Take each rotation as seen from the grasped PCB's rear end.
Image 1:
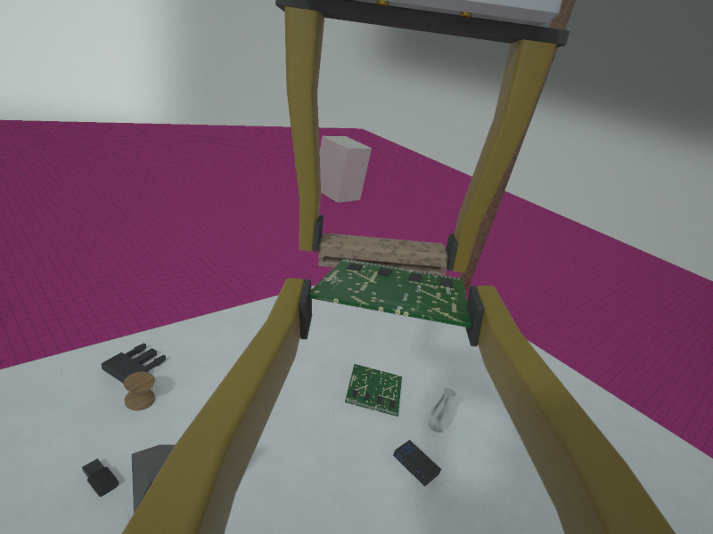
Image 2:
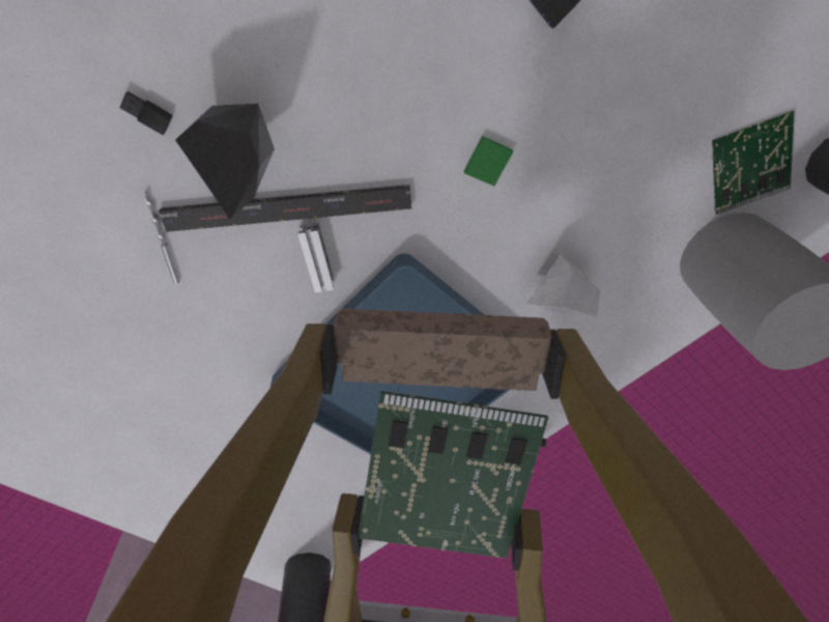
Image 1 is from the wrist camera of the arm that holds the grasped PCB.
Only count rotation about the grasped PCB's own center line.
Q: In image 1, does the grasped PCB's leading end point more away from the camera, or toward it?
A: away

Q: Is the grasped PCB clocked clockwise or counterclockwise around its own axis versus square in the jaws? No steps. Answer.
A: clockwise
